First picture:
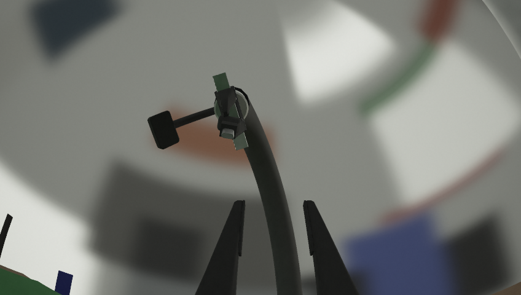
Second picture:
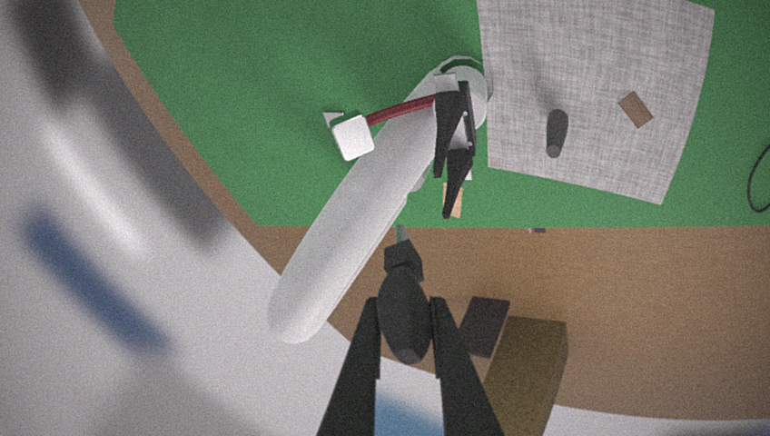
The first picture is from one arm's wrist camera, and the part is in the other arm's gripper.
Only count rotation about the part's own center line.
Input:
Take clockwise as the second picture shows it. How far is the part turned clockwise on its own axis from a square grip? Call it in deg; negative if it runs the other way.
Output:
-28
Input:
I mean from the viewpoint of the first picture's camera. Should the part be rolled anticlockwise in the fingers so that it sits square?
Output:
Yes
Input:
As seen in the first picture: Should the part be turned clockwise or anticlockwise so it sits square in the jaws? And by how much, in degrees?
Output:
Anticlockwise, 28°
